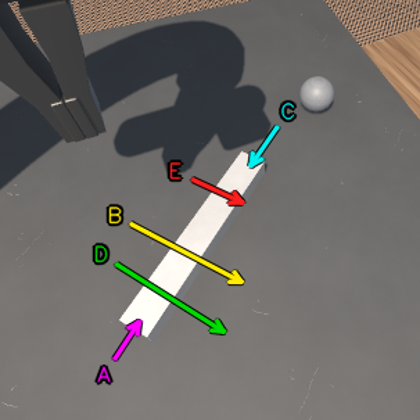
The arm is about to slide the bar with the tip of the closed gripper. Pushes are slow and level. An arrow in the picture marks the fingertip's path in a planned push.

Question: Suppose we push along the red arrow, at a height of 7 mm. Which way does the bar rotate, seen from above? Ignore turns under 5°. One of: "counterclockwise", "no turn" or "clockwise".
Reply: clockwise
